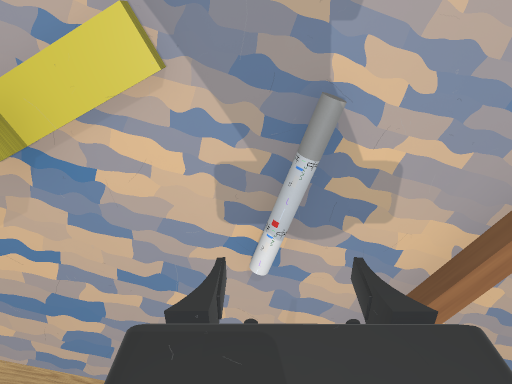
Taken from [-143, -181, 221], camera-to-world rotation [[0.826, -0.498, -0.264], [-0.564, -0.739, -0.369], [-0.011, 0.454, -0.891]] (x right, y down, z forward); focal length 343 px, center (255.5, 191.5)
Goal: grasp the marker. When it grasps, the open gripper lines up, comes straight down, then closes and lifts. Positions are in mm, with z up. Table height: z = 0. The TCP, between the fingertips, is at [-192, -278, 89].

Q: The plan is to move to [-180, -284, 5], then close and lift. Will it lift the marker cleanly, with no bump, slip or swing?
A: Yes

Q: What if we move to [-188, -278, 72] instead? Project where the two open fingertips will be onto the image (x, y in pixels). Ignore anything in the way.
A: [235, 243] and [351, 243]

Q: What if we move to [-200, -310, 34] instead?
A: [252, 250] and [343, 250]

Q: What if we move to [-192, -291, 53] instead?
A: [243, 241] and [346, 241]

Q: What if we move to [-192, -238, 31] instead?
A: [194, 159] and [297, 159]

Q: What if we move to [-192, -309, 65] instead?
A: [261, 275] and [366, 275]

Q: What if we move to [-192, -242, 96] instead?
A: [174, 222] and [316, 221]

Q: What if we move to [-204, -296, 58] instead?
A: [232, 262] and [335, 262]
